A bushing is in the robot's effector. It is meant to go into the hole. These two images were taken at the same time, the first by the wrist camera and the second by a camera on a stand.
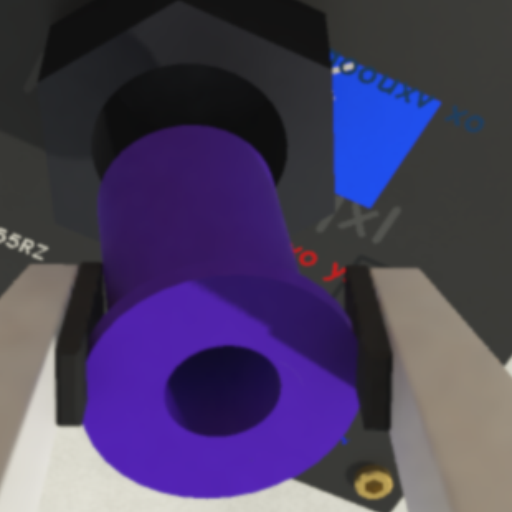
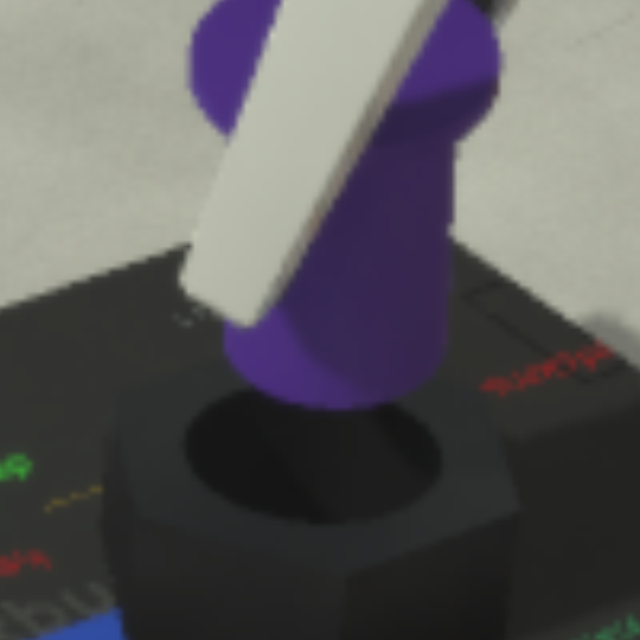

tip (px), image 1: (186,201)
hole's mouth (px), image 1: (189,149)
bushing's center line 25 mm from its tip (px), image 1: (218,370)
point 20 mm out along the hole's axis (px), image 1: (184,264)
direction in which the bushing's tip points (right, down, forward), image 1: [-0.10, -0.47, 0.88]
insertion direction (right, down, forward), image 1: [0.03, -0.47, 0.88]
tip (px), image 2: (334,337)
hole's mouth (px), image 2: (313,452)
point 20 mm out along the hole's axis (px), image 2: (334,236)
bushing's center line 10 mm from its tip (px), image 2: (338,237)
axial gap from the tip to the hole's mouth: 10.9 mm
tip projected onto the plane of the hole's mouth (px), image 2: (323,454)
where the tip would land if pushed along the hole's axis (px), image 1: (188,142)
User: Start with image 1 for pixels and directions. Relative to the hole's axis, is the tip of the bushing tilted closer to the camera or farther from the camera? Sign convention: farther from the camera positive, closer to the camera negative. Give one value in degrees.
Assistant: 0
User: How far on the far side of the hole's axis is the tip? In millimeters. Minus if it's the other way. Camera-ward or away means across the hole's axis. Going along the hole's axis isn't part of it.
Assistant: -0.9
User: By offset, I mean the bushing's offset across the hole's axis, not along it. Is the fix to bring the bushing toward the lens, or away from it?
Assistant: Away from the lens, 0.9 mm.
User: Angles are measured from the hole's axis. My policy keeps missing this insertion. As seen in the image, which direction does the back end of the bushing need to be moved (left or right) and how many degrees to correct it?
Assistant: Left, 8 degrees
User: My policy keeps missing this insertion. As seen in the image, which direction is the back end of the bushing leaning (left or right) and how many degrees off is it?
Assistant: Right, 8 degrees
